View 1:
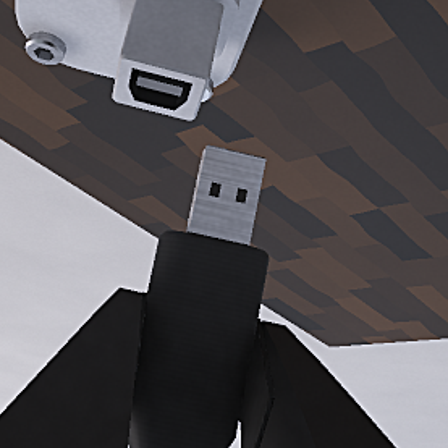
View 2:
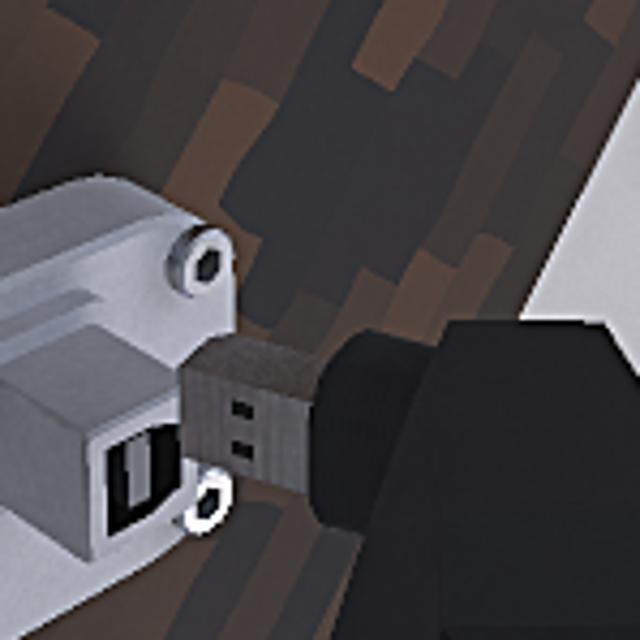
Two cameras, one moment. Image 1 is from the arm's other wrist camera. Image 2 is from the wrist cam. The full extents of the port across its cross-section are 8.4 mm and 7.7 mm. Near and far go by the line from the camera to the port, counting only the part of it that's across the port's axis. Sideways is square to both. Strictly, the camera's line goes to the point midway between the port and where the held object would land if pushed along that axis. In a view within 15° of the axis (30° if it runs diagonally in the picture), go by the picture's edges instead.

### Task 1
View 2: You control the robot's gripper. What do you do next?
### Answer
Swing the grasped connector's tail end 13.2 degrees down in the image and 11.1 degrees toward the camera, pivoting on its leading end. Shift the grasped connector 7.8 mm down in the image and 8.8 mm away from the camera. Then push it straight in.
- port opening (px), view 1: (158, 91)
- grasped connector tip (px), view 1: (232, 156)
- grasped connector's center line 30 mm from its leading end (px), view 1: (187, 379)
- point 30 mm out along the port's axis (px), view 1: (110, 292)
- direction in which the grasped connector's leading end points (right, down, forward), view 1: [0.20, -0.96, 0.18]
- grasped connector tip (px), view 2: (202, 386)
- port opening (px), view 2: (145, 473)
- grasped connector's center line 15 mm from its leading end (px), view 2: (377, 435)
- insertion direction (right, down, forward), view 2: [-0.79, -0.28, 0.55]
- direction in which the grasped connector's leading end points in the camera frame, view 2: [-0.93, -0.18, 0.31]
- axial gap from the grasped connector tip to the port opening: 7.5 mm
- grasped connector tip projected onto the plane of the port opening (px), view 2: (139, 349)
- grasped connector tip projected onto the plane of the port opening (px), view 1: (240, 110)
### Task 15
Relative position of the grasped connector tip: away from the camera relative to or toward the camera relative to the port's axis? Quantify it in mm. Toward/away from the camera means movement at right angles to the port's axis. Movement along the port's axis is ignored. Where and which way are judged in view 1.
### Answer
away, 0.5 mm
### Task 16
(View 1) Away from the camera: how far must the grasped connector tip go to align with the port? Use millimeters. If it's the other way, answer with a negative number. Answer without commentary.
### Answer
-0.5
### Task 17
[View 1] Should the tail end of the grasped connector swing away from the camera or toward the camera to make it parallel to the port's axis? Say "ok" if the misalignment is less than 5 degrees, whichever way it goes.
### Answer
toward
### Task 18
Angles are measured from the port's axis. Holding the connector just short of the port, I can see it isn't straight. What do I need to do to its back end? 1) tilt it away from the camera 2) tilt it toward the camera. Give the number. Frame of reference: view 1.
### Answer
2
